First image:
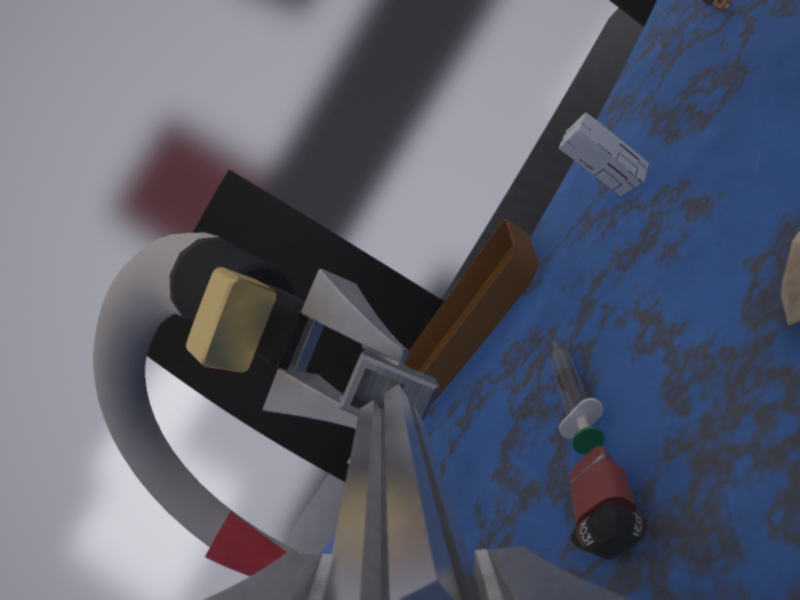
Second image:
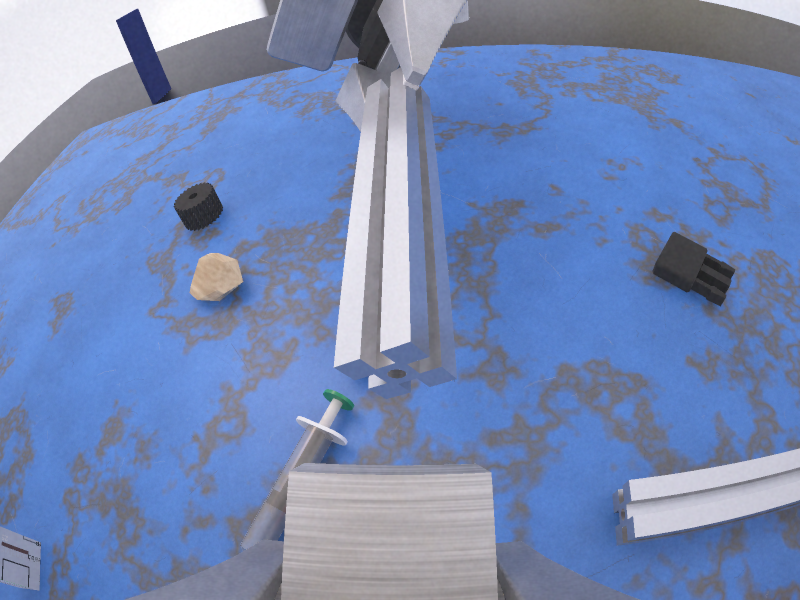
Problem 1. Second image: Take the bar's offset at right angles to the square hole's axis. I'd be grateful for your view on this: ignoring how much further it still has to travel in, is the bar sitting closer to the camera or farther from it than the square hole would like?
farther
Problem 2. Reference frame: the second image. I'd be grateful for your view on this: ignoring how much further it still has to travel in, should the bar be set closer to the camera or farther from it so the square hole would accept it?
closer
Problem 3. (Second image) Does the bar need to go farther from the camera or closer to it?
Closer to the camera, by 8.7 mm.
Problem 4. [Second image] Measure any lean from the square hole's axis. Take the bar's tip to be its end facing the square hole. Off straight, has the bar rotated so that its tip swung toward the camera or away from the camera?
Toward the camera
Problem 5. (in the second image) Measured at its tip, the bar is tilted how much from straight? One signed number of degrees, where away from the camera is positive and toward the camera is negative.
-2.8°
